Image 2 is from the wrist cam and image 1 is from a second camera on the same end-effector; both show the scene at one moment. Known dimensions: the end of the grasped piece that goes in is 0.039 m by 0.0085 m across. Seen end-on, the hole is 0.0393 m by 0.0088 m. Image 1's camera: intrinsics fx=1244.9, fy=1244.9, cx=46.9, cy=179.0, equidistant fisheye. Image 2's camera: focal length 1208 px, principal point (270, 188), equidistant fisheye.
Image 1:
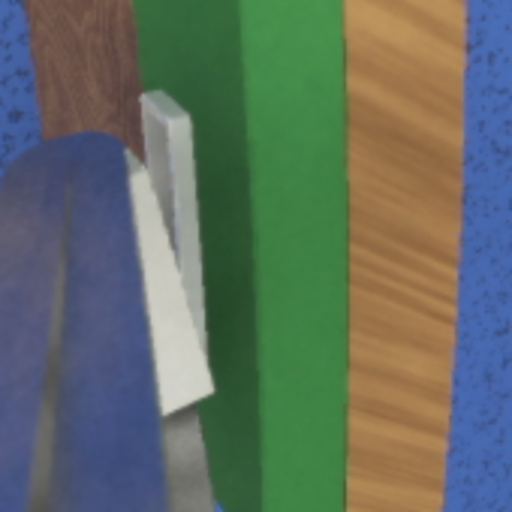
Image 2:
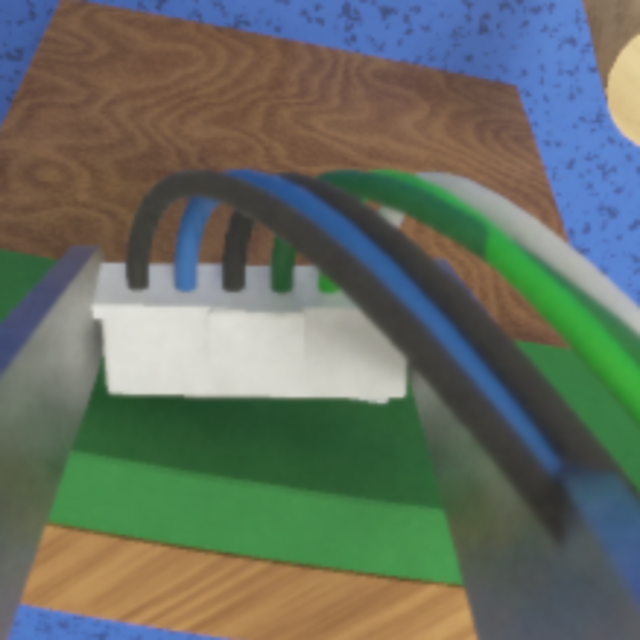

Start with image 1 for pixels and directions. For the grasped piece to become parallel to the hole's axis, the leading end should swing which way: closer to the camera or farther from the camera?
farther

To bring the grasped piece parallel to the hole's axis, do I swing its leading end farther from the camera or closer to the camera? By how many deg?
farther, 5°

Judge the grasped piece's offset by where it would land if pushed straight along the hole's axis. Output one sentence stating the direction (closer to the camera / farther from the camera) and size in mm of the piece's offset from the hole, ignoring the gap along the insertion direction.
The piece is 12 mm closer to the camera.

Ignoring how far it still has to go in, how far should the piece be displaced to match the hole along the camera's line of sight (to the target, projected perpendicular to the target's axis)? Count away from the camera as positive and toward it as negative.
+12 mm

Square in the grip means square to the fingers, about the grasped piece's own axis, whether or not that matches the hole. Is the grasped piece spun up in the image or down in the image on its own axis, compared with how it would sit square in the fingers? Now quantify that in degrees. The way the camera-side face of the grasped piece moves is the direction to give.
0°

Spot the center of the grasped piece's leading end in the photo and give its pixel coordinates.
(173, 274)

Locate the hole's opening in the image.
(165, 235)

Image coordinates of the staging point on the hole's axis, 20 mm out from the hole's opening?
(38, 267)

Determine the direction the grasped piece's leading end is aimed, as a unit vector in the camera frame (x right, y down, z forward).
[0.91, -0.39, 0.13]

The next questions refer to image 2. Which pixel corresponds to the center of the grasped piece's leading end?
(257, 376)

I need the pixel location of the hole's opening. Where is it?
(246, 336)

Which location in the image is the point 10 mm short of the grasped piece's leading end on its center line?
(257, 317)

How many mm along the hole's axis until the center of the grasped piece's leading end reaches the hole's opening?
4 mm

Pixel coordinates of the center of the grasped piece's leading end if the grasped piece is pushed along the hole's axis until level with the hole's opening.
(251, 397)

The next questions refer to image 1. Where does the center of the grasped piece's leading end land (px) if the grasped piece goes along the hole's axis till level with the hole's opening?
(197, 268)
